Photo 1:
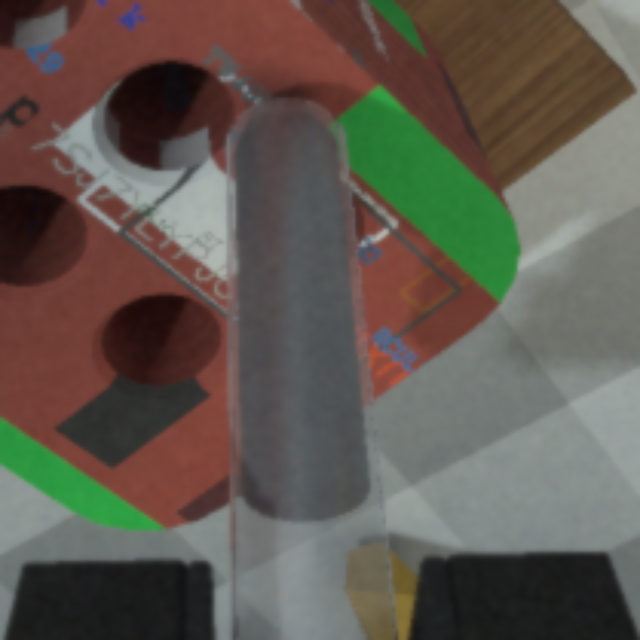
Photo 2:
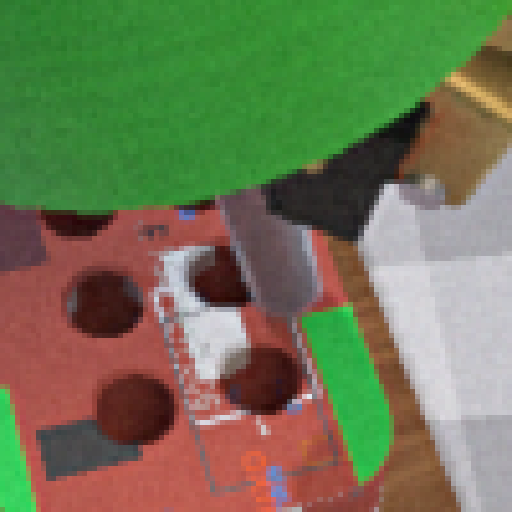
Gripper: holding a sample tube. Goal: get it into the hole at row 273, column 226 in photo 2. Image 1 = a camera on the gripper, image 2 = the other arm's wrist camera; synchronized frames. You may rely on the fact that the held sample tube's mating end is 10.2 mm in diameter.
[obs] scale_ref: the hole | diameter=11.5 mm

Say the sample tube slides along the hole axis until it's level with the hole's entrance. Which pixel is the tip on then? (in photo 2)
(286, 299)

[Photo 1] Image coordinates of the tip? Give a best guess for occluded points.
(285, 135)

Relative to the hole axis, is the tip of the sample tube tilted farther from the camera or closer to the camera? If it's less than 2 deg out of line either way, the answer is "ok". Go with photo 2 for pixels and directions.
farther

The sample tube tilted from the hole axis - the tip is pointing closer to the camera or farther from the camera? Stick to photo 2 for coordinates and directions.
farther

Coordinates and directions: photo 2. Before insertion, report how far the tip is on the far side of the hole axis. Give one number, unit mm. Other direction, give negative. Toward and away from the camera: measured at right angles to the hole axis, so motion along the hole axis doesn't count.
-4.3

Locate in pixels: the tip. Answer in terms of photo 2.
(287, 290)

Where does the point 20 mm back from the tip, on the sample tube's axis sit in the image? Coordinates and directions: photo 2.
(268, 229)

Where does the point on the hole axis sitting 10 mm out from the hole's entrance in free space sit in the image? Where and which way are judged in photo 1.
(175, 193)

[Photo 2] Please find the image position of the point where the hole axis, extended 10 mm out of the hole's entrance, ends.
(226, 233)

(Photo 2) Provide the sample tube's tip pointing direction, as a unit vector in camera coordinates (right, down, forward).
[0.20, 0.36, 0.91]

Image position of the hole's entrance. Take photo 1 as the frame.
(169, 123)

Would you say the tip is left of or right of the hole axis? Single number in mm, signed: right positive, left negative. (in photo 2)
8.8

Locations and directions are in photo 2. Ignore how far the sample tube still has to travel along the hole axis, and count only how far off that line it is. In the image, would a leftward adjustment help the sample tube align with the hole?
Yes

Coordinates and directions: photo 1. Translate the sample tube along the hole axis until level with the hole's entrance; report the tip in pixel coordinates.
(282, 120)
